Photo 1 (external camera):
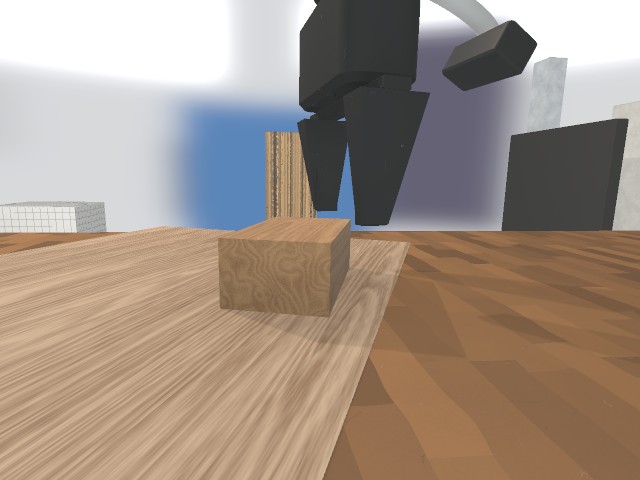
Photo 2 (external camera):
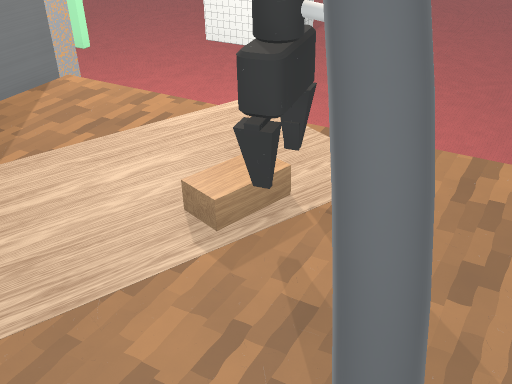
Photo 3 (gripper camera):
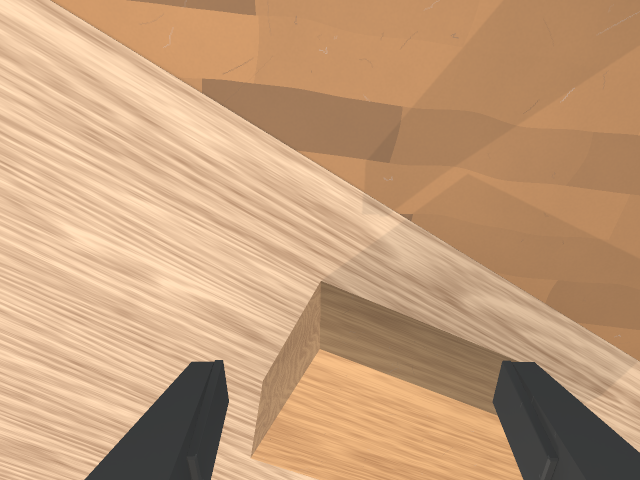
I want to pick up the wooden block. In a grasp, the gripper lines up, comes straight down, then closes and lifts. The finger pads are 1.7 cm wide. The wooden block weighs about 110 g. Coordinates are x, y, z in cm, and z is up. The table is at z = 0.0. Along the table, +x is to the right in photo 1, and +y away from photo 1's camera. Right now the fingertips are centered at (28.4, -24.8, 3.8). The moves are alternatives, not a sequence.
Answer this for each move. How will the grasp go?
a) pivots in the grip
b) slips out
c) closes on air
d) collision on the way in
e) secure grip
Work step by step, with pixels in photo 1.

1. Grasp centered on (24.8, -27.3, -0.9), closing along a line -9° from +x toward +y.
Open fingertips: (228, 291) and (350, 300)
Their height above the table: -0.9 cm
Way in: a finger hits the table at (352, 282).
Answer: d

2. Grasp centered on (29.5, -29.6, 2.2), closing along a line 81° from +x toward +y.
Open fingertips: (367, 272) and (371, 243)
Their height above the table: 2.2 cm
Way in: clear.
Between the pads: nothing. They close 0.7 cm to the side of it.
Answer: c

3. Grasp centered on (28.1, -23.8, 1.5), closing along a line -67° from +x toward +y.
Open fingertips: (317, 238) and (367, 258)
Their height above the table: 1.5 cm
Way in: clear.
The fingers overlap it by 2.0 cm from their tips.
They meet a corner or a slope.
That's too steep for friction to hold.
Answer: b

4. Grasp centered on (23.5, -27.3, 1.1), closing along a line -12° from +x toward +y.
Open fingertips: (208, 260) and (329, 268)
Their height above the table: 1.1 cm
Way in: a finger hits the wooden block at (333, 226).
Answer: d

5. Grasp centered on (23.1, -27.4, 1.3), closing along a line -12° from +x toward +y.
Open fingertips: (200, 256) and (321, 264)
Their height above the table: 1.3 cm
Way in: a finger hits the wooden block at (325, 226).
Answer: d
